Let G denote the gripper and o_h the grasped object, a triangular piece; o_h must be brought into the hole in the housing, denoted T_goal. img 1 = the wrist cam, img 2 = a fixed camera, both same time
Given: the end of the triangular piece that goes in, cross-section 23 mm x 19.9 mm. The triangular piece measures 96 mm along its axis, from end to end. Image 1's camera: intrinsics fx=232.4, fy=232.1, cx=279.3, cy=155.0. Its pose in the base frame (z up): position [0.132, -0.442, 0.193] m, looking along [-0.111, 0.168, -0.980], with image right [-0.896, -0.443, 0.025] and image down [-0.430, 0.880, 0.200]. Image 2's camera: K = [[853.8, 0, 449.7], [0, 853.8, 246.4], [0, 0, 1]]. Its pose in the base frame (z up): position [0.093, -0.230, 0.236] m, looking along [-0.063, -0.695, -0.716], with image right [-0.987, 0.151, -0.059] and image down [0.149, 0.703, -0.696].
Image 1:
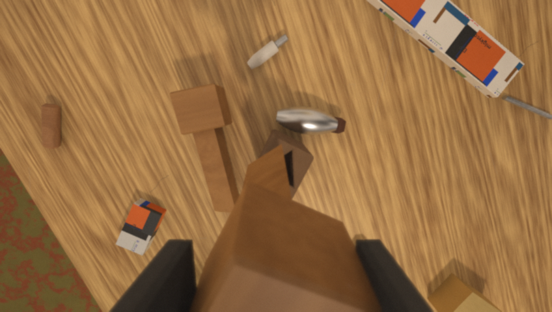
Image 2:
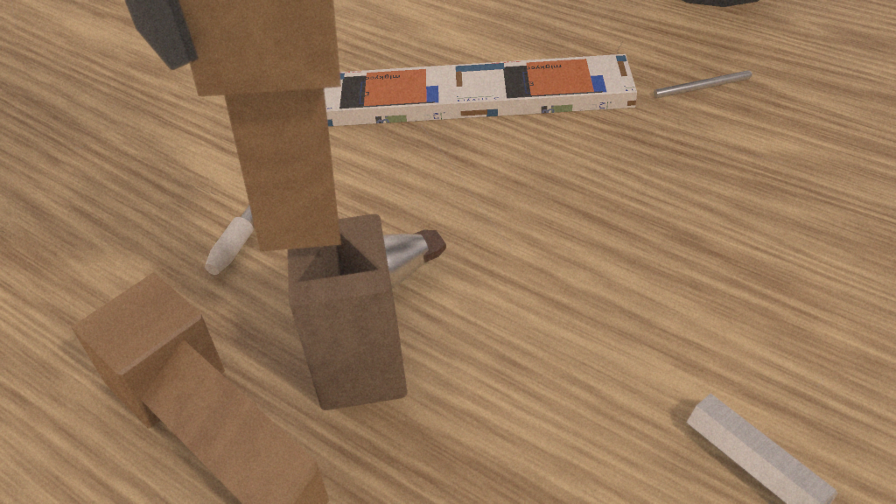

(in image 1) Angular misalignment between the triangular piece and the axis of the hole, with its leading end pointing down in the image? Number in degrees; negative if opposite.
-8

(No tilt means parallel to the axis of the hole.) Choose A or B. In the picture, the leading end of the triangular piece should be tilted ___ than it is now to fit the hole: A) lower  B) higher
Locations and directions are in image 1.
A

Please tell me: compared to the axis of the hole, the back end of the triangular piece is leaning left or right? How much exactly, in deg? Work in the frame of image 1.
right, 1 degree

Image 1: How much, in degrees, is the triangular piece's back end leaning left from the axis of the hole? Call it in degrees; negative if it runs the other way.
-1

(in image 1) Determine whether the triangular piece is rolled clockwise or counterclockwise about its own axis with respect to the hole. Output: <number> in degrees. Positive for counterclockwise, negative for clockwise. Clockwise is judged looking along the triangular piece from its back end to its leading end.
-1

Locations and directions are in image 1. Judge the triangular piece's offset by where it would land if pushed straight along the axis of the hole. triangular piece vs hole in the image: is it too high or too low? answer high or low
high

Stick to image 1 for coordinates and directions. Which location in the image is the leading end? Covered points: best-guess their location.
[271, 163]

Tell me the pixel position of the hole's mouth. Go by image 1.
[282, 169]

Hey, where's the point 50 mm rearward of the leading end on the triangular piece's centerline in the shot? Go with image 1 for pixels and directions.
[272, 210]

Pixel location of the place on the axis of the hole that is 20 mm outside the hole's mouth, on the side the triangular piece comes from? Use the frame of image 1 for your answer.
[283, 179]

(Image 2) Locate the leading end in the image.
[300, 232]

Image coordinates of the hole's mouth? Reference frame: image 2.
[336, 257]

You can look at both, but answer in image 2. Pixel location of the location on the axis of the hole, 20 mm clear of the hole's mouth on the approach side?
[325, 208]

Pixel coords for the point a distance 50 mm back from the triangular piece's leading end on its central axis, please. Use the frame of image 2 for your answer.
[279, 103]

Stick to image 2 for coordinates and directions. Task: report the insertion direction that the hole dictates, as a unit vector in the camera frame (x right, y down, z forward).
[0.06, 0.70, 0.72]

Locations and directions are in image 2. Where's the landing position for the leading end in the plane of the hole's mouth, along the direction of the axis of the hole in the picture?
[306, 254]

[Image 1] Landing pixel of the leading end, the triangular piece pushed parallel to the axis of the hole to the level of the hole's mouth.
[271, 159]

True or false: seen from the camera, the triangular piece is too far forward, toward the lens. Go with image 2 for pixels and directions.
False

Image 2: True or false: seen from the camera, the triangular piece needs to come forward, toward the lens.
True
